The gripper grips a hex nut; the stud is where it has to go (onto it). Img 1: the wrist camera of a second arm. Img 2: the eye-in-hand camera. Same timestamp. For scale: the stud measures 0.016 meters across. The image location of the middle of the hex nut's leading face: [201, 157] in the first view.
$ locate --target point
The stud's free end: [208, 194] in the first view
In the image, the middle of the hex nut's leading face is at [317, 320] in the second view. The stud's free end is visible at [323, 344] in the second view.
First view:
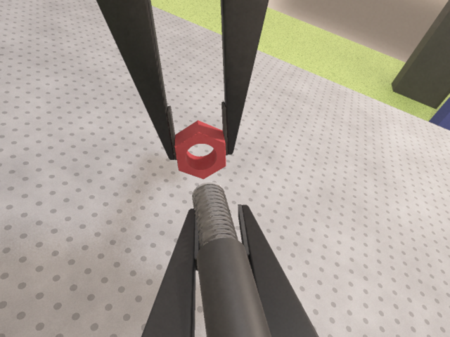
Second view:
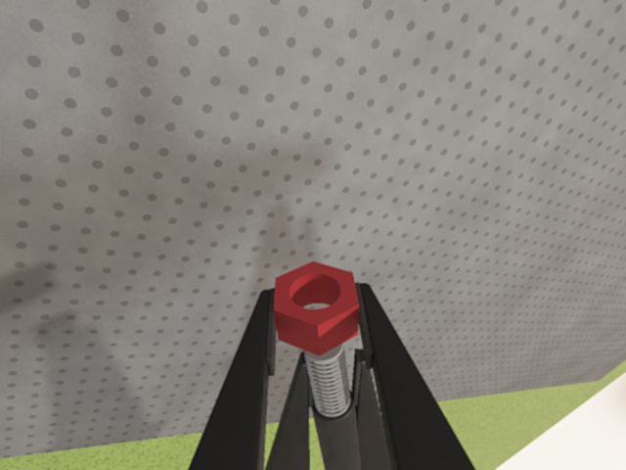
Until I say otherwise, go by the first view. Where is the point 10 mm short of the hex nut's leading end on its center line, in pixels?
[200, 147]
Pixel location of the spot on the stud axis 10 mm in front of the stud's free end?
[205, 181]
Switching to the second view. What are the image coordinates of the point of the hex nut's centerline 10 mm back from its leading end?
[315, 298]
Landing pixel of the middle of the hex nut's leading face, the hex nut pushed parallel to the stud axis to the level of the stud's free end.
[324, 361]
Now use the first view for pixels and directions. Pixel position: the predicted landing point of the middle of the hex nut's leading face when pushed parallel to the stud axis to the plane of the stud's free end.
[206, 181]
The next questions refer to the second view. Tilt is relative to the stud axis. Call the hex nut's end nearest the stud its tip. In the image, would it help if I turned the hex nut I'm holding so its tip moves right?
Yes
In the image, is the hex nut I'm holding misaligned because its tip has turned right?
No
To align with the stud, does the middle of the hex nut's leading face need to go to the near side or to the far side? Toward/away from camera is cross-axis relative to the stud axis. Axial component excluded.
far side
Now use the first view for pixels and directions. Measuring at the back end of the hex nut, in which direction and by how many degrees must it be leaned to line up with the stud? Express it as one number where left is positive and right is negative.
+4.0°
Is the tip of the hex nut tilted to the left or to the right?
The tip is tilted to the left.
